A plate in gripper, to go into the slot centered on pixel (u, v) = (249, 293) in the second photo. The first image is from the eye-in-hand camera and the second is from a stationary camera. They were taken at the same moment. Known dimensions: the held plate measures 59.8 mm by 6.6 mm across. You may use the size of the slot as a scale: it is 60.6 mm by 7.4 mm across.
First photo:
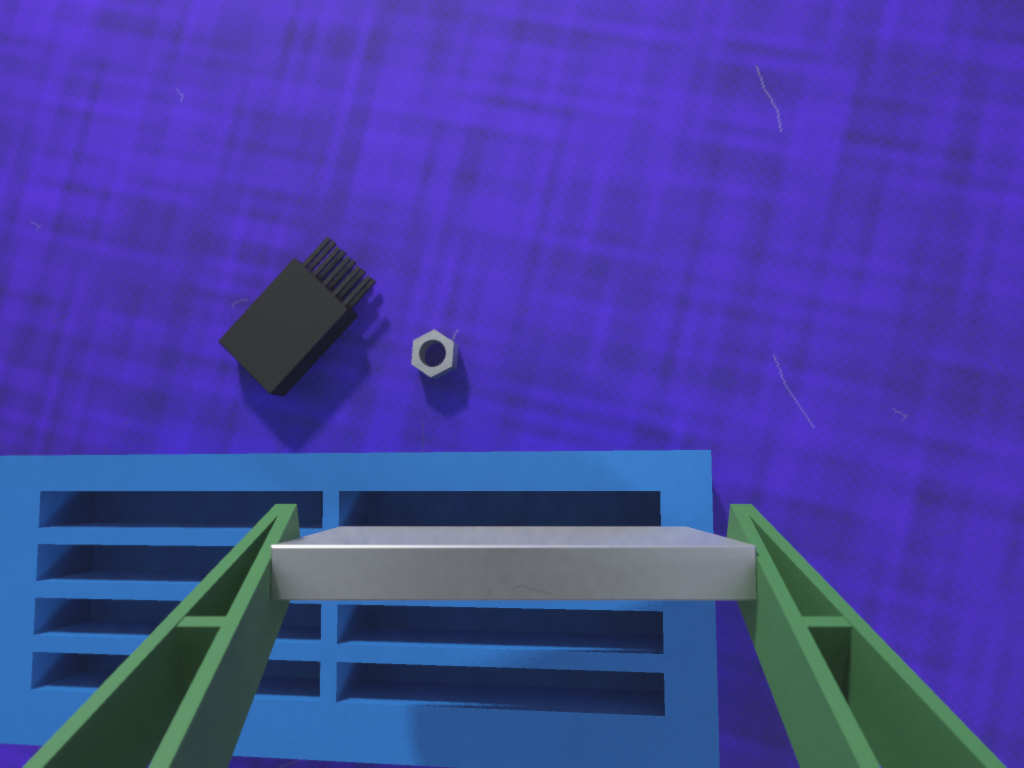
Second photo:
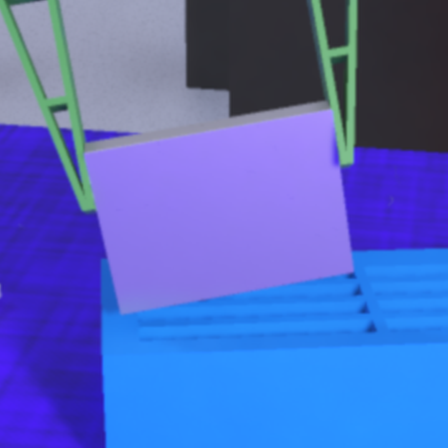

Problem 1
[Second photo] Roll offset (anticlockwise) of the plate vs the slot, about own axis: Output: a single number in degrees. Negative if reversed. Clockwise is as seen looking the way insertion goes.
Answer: 0

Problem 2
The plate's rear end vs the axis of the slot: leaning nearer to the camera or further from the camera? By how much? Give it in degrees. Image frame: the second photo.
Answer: 2° nearer

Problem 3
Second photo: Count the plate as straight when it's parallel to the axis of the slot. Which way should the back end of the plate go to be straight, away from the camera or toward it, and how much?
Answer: Away from the camera, 2 degrees.

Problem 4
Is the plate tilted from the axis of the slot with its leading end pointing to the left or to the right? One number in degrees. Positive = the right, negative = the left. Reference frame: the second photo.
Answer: 10

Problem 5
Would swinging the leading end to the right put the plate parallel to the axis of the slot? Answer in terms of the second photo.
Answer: No

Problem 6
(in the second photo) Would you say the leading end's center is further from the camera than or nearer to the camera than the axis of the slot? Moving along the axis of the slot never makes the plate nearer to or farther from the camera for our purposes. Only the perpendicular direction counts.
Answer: Nearer

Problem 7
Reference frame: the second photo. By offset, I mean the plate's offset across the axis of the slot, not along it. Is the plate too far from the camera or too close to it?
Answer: Too close to the camera, by 16.2 mm.
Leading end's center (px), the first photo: [513, 545]
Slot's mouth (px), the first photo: [495, 628]
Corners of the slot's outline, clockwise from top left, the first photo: [337, 604], [662, 611], [663, 654], [336, 644]
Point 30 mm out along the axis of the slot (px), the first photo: [457, 664]
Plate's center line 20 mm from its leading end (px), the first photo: [513, 555]
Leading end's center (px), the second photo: [236, 287]
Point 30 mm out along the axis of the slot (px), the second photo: [251, 189]
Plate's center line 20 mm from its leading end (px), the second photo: [224, 217]
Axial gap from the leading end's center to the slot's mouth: 9.4 mm
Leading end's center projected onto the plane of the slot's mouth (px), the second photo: [236, 320]
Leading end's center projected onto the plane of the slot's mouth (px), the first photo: [521, 541]
